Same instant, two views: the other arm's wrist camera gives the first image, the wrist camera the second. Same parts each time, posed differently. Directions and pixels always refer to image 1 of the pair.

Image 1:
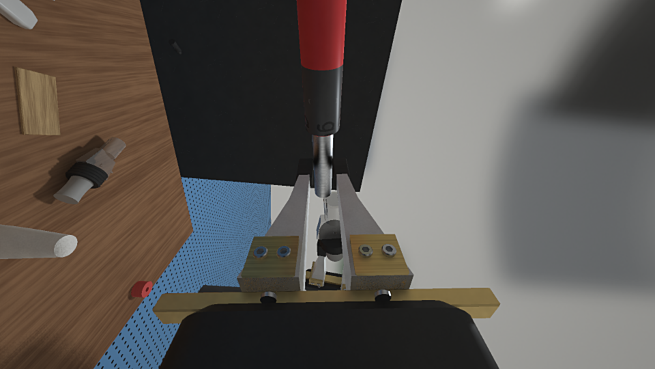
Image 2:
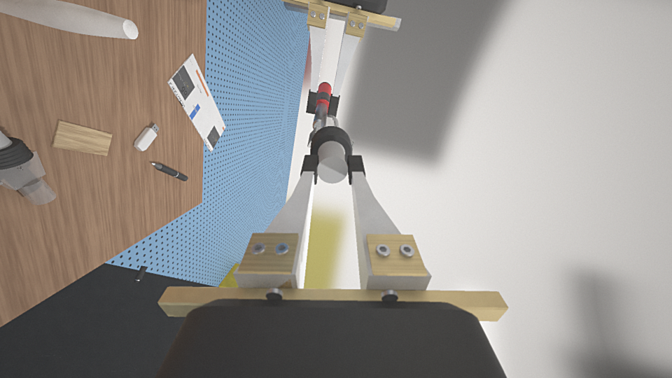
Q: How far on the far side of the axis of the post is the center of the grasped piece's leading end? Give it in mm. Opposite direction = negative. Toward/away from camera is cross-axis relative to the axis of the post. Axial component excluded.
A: -4.8
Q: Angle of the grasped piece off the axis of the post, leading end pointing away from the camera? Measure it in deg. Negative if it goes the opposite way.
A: +1.6
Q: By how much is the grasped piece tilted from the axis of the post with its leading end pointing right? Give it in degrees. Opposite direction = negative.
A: -2.1
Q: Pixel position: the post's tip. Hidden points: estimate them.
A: (323,192)
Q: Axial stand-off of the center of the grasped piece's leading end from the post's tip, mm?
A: 2.2 mm

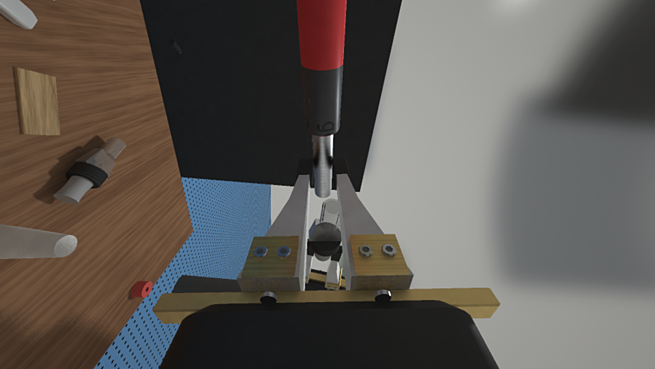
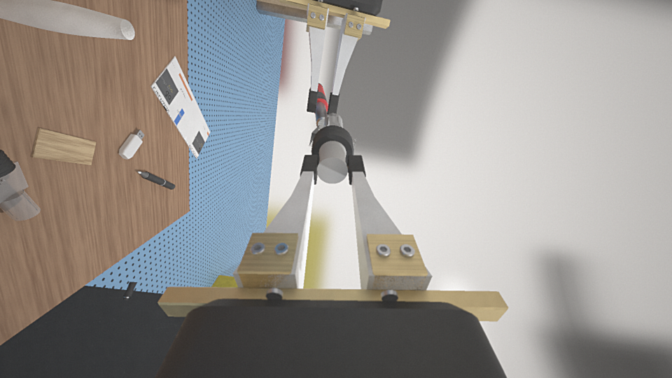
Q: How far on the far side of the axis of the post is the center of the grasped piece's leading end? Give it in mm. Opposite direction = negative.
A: -6.4
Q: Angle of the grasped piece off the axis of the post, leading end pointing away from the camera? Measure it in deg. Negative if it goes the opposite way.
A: -1.6
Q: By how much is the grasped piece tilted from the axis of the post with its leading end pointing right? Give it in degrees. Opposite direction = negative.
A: +5.7
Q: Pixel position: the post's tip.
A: (323,192)
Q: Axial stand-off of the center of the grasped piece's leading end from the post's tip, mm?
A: 10.0 mm

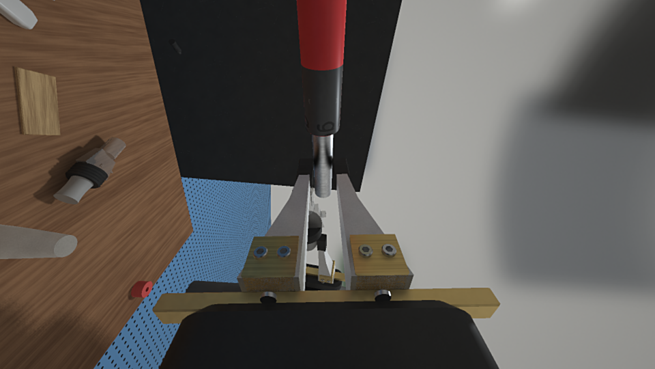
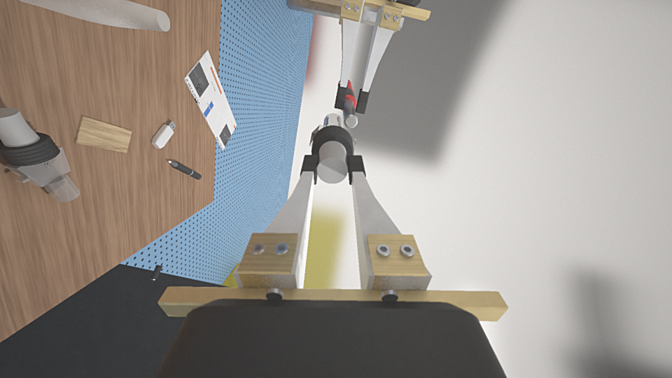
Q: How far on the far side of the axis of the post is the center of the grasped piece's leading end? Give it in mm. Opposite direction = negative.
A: +4.5
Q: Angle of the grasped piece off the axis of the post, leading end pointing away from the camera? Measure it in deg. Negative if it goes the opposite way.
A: 0.0
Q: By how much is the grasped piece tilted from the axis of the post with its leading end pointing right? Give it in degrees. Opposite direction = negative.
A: 0.0
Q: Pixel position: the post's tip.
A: (323,192)
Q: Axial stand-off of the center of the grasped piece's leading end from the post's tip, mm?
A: 0.3 mm

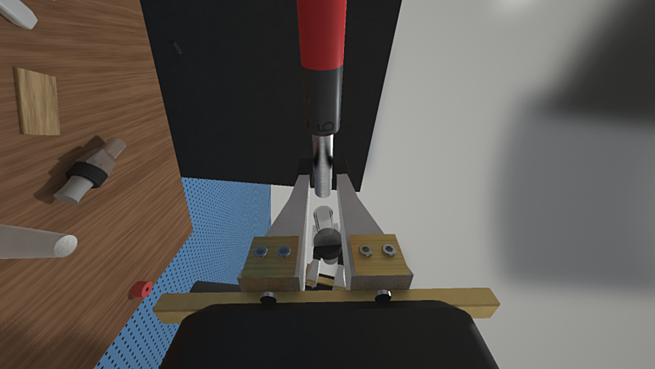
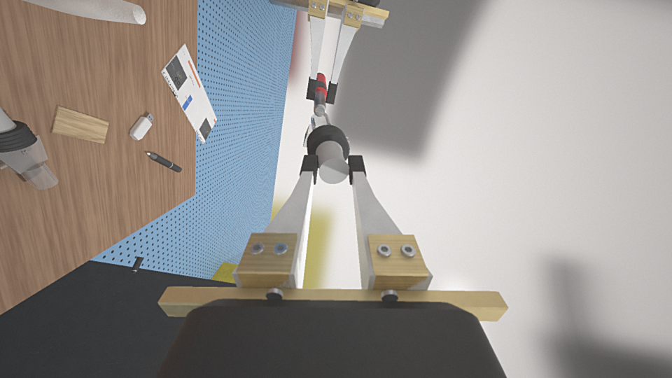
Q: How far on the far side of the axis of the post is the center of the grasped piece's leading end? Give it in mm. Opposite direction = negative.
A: -0.1
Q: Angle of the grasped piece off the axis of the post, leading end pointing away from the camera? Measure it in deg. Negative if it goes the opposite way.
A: +0.1
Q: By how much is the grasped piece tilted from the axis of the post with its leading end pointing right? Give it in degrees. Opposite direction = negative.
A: -5.5
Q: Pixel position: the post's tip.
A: (323,192)
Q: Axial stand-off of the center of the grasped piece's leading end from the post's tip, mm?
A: 28.0 mm

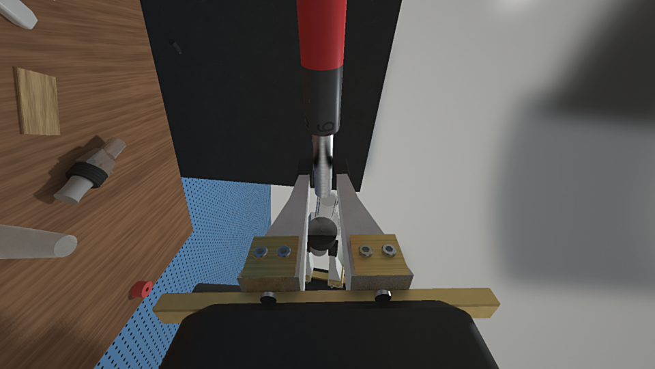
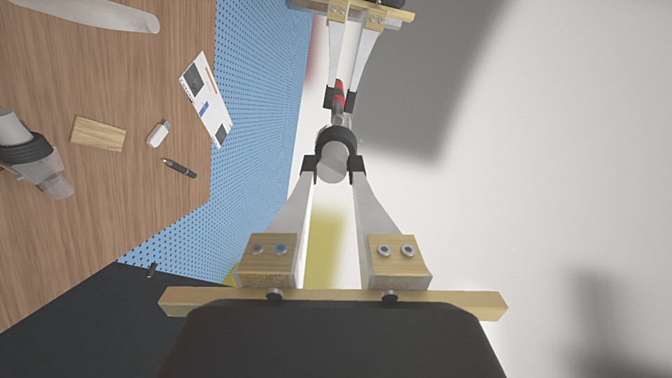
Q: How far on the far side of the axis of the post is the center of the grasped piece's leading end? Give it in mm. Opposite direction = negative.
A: -1.8
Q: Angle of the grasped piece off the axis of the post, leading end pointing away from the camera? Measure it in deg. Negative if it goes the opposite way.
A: -0.9
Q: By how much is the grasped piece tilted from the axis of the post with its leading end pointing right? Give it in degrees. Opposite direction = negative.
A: +6.0
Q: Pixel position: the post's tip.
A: (323,192)
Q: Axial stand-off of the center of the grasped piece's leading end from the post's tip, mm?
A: 6.1 mm
